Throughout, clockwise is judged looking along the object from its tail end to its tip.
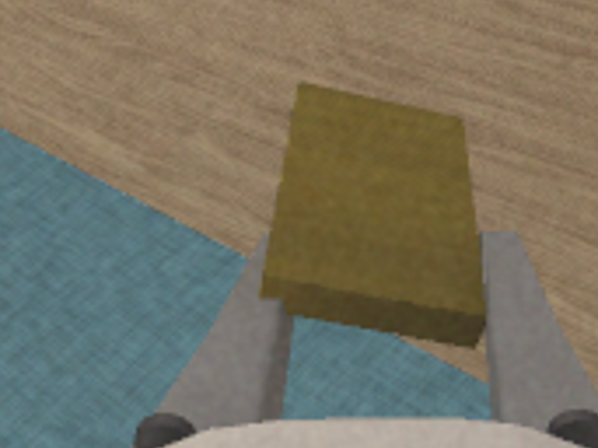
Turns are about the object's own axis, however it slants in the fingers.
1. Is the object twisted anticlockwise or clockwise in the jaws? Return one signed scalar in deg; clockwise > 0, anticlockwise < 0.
15

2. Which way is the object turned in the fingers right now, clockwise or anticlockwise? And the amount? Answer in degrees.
clockwise, 15°
